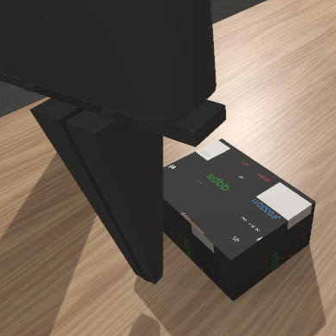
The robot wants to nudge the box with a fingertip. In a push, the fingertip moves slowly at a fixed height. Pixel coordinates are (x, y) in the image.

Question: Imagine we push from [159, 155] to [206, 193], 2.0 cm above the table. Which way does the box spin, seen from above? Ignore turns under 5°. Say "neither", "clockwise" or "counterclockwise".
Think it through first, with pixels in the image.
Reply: In the image, it goes mostly right.
The center of mass is at [226, 211].
The push's line passes through the center of mass.
Pushing right, through the center of mass, slides it with almost no turn.
Answer: neither
